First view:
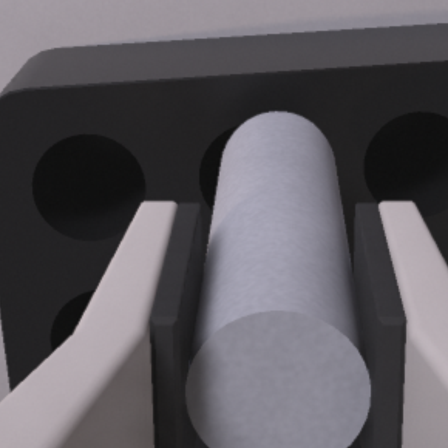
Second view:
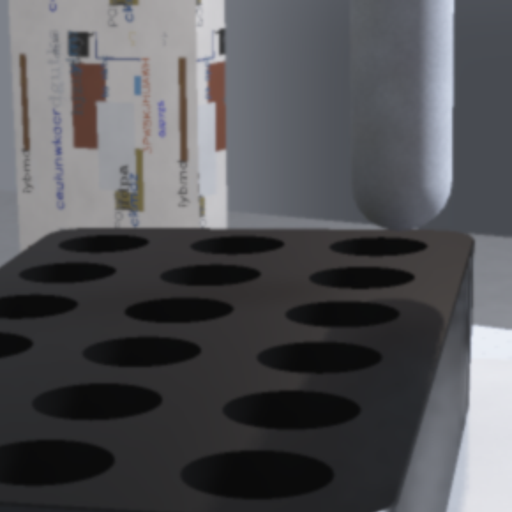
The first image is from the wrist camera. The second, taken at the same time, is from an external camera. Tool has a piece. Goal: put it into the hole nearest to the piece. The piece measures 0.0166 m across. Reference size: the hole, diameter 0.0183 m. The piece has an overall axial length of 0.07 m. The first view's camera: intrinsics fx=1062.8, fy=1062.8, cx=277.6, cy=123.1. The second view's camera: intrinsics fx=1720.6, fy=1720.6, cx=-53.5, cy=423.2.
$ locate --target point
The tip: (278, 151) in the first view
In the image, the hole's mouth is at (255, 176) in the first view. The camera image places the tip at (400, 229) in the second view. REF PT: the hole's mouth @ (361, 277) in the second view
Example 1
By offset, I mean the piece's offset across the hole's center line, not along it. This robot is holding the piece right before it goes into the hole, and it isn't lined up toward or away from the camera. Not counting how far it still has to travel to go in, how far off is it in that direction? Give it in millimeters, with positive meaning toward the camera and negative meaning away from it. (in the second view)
+4.3 mm

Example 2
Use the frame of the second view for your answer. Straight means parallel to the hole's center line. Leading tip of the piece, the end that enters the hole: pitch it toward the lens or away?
Away

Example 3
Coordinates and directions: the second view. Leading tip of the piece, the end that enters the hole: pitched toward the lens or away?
Toward the lens

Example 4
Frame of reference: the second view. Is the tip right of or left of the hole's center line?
Right

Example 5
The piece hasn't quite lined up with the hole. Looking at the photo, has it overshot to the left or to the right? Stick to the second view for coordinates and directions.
It has overshot to the right.

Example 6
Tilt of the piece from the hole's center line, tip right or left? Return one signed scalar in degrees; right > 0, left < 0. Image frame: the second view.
1

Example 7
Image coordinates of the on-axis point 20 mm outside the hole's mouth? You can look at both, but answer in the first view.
(260, 219)

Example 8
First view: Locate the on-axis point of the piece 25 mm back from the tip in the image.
(278, 210)

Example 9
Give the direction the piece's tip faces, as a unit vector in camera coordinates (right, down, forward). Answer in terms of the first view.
[0.00, -0.29, 0.96]

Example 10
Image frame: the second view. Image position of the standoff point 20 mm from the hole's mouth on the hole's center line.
(363, 164)

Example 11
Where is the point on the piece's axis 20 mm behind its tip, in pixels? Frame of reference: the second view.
(401, 111)

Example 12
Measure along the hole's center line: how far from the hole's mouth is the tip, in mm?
9.3 mm

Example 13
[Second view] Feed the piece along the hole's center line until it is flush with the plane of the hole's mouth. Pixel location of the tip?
(399, 282)

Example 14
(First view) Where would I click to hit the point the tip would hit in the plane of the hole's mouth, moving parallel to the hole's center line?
(274, 134)

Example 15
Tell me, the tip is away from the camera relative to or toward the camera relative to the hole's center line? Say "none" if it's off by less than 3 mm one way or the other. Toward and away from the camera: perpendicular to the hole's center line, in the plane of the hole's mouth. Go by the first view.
Toward

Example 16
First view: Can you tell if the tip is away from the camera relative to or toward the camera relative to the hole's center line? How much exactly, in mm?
6.5 mm toward
